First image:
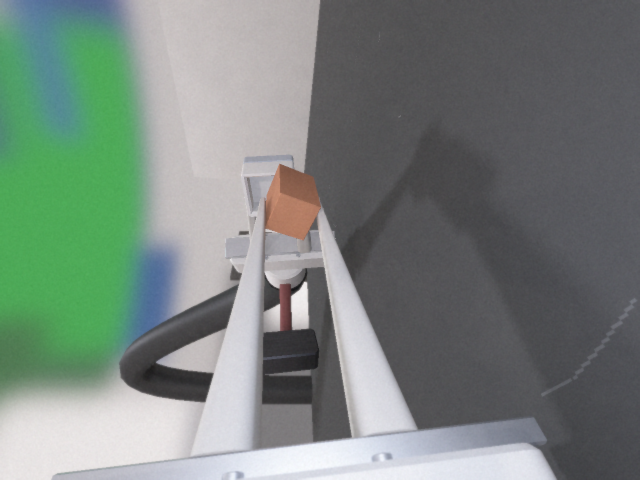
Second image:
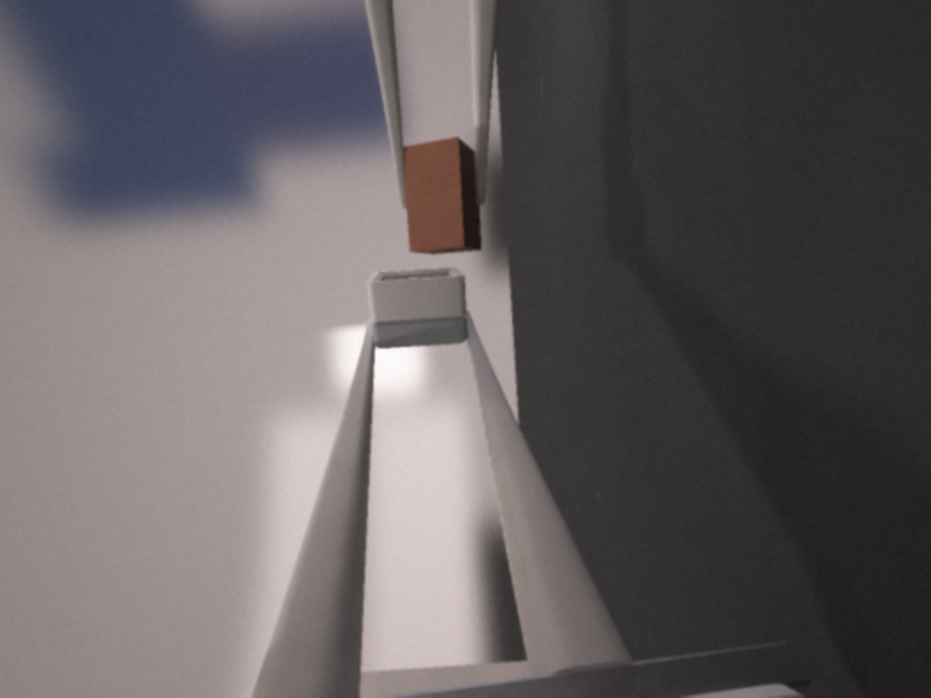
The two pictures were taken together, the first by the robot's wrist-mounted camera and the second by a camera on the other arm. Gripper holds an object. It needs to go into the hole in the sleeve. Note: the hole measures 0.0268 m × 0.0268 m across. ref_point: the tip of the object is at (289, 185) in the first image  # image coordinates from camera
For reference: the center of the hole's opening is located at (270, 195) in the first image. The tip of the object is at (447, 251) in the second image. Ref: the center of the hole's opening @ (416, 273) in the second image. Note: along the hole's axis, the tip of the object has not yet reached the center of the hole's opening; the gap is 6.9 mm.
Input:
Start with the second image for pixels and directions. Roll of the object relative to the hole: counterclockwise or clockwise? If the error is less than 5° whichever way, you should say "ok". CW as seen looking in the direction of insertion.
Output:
Clockwise
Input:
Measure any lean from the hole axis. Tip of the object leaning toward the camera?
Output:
Yes
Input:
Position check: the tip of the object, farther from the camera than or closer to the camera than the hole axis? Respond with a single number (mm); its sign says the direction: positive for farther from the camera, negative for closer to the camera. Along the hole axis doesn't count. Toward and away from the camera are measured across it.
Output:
11.4
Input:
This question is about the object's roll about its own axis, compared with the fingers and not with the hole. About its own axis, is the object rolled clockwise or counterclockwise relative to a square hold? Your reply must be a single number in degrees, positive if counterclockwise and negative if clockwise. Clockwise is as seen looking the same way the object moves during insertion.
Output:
-25.9
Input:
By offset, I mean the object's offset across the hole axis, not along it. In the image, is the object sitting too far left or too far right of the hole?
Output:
Right
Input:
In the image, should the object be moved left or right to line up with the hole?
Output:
Left
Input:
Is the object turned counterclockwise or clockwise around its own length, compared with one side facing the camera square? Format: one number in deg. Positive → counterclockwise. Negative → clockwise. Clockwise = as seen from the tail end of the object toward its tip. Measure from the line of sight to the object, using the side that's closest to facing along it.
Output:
-21.6
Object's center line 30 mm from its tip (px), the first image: (291, 210)
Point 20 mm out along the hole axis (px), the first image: (270, 214)
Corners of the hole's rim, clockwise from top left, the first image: (246, 178), (289, 176), (292, 210), (252, 213)
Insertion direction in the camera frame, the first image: [-0.10, -0.68, 0.73]
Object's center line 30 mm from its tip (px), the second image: (442, 171)
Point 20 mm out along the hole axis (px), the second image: (411, 217)
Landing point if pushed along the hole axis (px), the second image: (448, 269)
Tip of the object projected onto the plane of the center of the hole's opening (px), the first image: (289, 179)
